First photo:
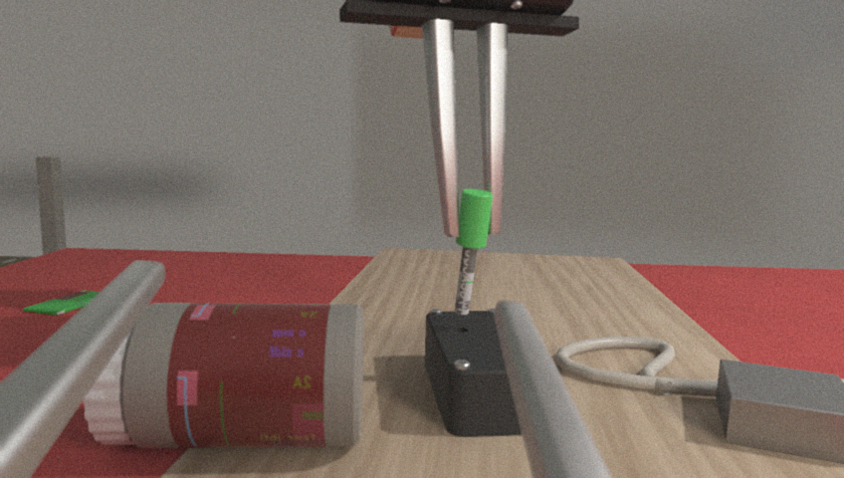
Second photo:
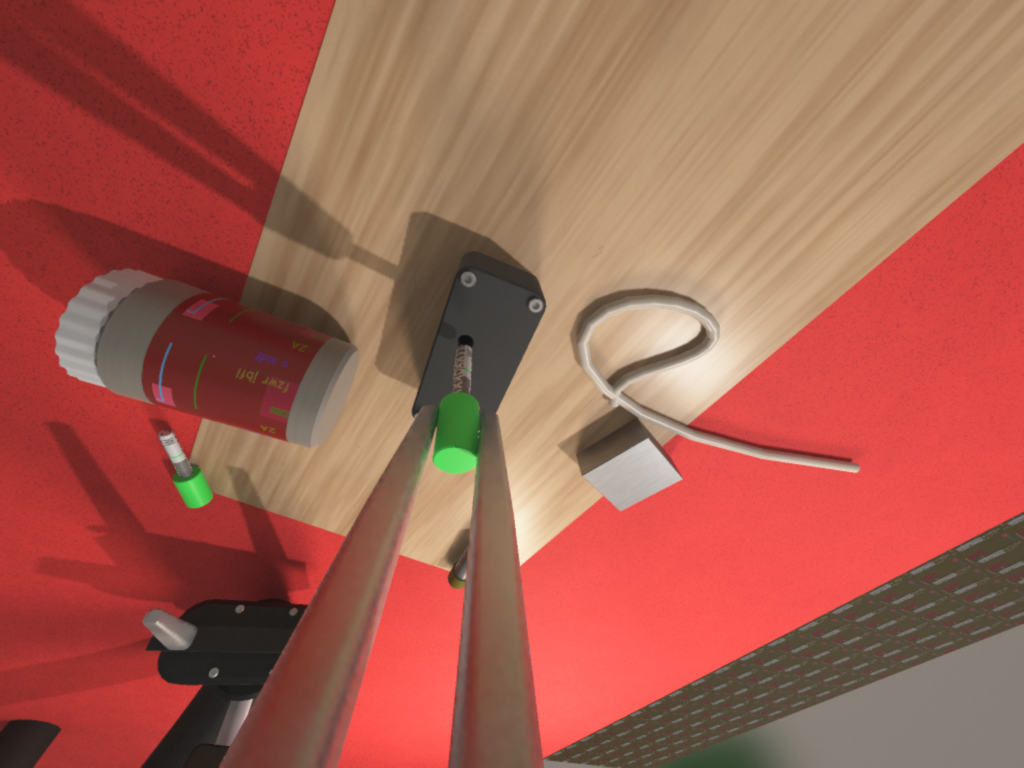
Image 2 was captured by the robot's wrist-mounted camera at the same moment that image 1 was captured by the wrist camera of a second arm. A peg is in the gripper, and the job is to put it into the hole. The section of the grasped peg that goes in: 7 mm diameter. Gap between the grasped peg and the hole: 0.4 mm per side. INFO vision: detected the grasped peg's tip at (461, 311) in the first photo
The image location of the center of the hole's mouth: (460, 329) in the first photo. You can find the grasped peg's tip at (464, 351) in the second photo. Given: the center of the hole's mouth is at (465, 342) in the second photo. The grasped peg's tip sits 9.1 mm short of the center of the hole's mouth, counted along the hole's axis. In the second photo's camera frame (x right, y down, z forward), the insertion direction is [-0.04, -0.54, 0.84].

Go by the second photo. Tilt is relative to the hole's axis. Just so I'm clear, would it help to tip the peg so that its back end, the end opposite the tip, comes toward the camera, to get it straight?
Yes

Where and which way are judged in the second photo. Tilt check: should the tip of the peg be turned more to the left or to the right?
right

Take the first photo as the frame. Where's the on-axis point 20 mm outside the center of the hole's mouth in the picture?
(462, 289)

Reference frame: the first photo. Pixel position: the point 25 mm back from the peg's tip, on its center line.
(468, 263)

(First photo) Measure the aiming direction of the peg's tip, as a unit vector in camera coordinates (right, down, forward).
[-0.11, 0.95, 0.28]

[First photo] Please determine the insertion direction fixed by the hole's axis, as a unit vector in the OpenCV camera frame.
[-0.03, 0.99, 0.16]

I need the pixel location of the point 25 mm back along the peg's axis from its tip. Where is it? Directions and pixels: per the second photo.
(461, 389)

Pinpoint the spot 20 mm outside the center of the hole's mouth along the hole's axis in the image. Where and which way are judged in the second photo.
(462, 363)

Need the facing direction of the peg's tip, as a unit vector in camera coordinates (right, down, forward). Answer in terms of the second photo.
[-0.05, -0.65, 0.75]

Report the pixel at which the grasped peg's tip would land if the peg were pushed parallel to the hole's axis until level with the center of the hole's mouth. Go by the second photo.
(465, 342)

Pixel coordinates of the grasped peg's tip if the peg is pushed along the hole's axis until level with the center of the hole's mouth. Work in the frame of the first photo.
(460, 329)
